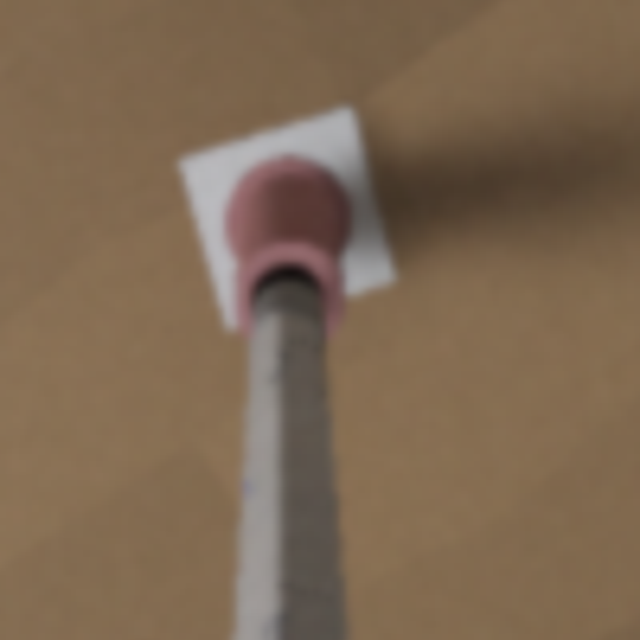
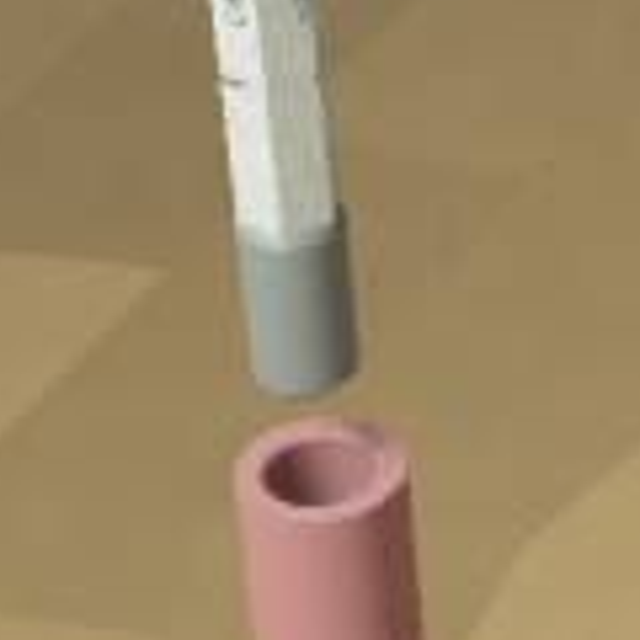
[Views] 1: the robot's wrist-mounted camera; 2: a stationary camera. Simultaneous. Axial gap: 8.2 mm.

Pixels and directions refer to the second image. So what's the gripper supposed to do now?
It's lined up and straight, so slide it straight in.
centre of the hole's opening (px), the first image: (289, 300)
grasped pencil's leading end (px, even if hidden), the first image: (289, 315)
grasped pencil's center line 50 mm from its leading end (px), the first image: (290, 450)
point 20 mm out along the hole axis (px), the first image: (289, 344)
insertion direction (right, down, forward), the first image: [0.06, -0.43, 0.90]
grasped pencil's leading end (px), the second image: (308, 374)
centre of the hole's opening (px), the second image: (320, 468)
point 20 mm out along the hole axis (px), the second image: (295, 235)
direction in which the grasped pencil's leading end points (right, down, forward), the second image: [-0.01, 0.84, 0.55]
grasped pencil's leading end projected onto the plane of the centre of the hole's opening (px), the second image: (318, 468)
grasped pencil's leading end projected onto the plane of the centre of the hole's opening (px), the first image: (288, 298)
